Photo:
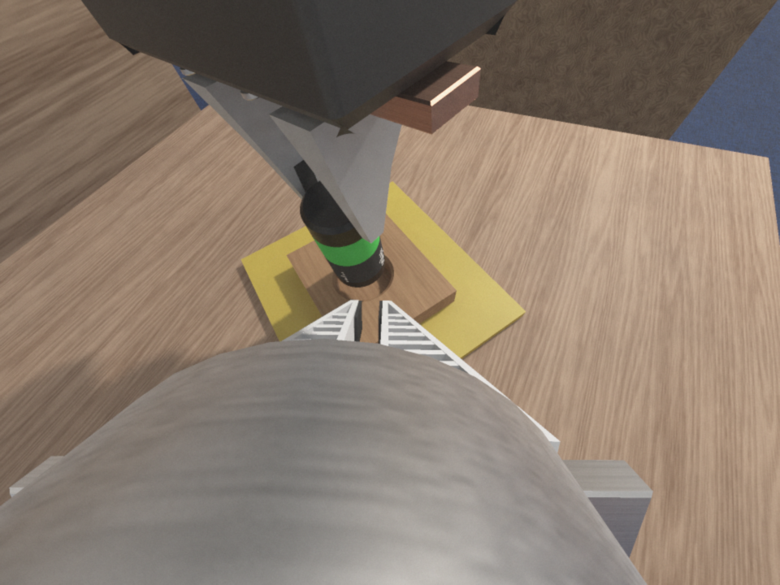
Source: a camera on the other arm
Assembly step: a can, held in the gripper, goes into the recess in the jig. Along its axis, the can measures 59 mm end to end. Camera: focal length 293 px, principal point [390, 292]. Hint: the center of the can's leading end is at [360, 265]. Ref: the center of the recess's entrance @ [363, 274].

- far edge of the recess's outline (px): [356, 253]
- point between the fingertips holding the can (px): [342, 218]
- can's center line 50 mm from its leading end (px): [339, 214]
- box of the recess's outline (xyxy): [335, 251, 390, 298]
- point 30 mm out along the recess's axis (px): [354, 244]
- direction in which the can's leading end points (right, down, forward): [0.10, 0.38, 0.92]
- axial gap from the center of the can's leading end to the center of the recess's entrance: 11.5 mm
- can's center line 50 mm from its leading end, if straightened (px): [341, 203]
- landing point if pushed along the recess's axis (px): [363, 275]

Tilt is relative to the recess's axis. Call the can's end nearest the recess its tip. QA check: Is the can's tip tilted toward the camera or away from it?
The tip is tilted 7° away from the camera.

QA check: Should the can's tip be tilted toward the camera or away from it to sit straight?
The tip should be tilted 7° toward the camera.
